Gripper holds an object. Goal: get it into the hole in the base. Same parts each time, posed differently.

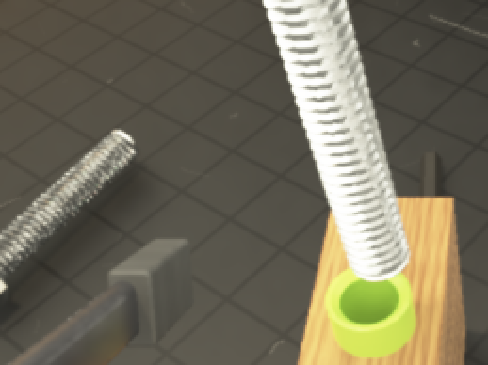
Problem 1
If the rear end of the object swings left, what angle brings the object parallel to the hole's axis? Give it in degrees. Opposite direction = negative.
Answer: -3
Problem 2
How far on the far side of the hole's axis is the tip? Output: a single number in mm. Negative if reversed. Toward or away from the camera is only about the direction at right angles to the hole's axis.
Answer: 0.5
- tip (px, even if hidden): [380, 260]
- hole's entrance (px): [368, 295]
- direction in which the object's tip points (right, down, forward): [0.16, 0.69, 0.71]

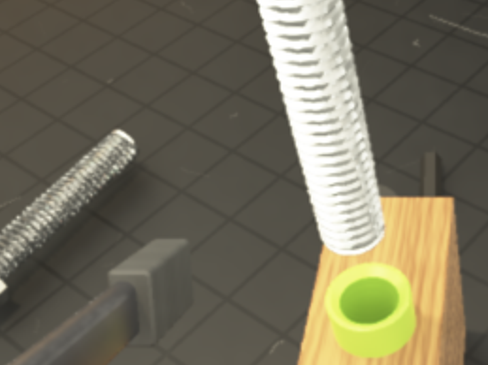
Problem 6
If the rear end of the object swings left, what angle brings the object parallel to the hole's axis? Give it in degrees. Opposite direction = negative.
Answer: 0
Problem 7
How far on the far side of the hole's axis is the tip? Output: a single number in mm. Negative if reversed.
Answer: 0.0
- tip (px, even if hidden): [353, 233]
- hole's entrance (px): [368, 295]
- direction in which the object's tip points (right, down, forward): [0.09, 0.65, 0.76]

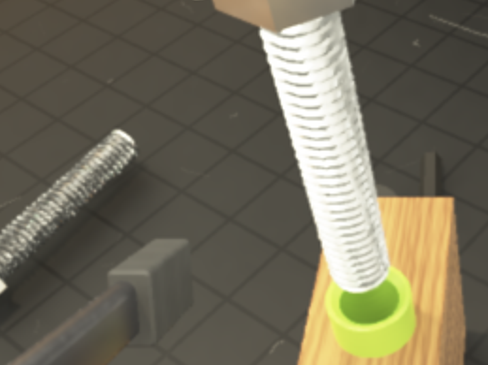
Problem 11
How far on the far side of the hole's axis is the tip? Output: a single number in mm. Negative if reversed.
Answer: 3.9
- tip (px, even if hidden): [360, 269]
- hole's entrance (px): [368, 295]
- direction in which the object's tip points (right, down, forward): [0.08, 0.60, 0.80]

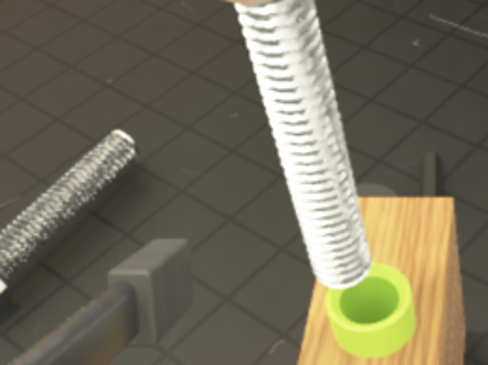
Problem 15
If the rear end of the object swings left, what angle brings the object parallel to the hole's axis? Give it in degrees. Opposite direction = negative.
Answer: 0
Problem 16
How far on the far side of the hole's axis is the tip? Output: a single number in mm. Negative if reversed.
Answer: 9.0
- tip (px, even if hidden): [343, 268]
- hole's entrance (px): [368, 295]
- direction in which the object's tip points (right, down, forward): [0.10, 0.67, 0.74]

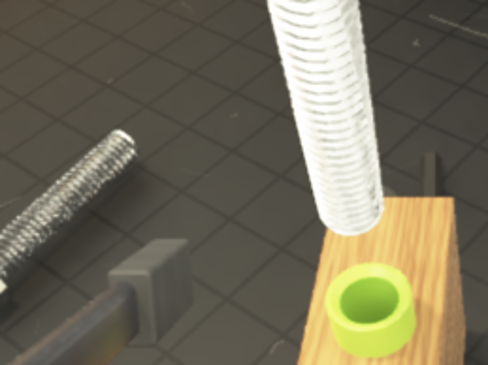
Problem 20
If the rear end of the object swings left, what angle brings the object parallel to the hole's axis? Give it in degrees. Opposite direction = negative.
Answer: 1
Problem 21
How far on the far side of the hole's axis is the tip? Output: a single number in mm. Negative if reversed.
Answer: 5.4
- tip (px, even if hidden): [352, 210]
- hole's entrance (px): [368, 295]
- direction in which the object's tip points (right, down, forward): [0.02, 0.48, 0.88]

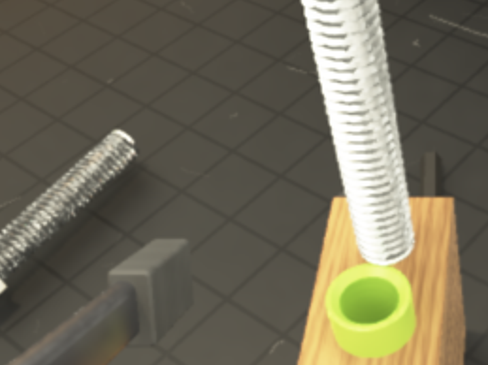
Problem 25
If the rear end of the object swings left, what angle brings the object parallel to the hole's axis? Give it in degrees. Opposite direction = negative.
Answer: 0
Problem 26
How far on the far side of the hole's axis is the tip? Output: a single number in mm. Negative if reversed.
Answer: 14.7
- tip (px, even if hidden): [386, 245]
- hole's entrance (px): [368, 295]
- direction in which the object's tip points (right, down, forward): [0.09, 0.65, 0.76]

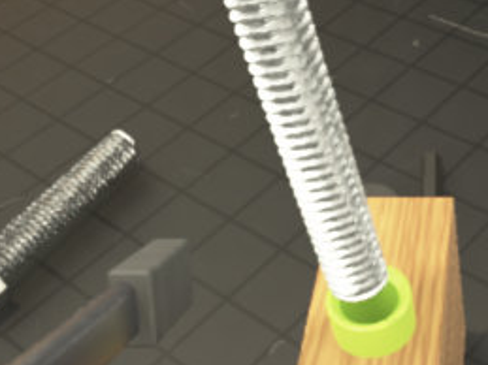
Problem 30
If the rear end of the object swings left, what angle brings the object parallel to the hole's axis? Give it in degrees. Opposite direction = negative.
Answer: -4
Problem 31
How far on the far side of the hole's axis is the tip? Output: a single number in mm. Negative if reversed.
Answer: -2.5
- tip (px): [359, 282]
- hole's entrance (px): [368, 295]
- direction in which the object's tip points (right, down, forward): [0.19, 0.74, 0.64]

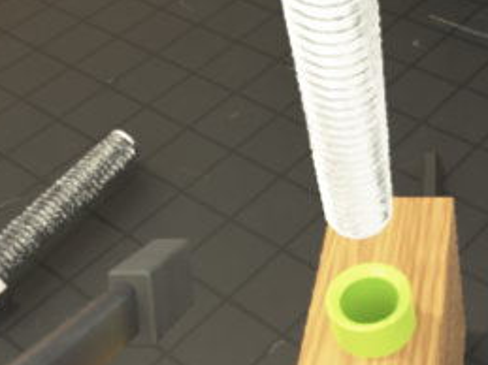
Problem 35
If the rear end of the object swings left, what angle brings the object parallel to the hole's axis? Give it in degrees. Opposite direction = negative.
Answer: 2
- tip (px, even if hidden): [359, 212]
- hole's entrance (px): [368, 295]
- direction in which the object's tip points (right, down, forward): [0.00, 0.45, 0.89]
